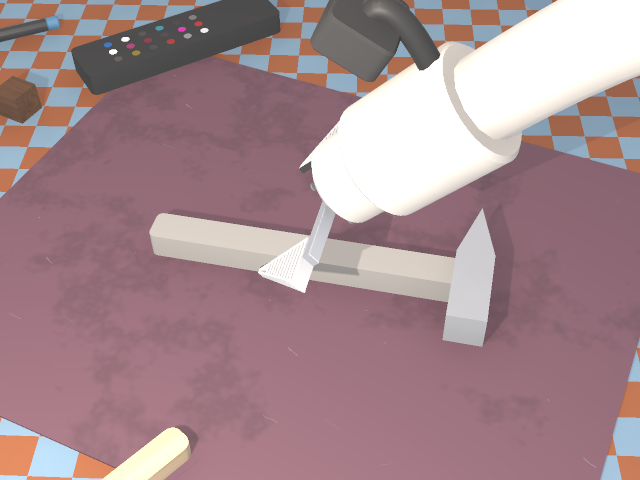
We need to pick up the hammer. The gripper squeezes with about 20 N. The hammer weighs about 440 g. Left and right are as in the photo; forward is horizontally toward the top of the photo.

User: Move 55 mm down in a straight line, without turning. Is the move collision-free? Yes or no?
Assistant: No
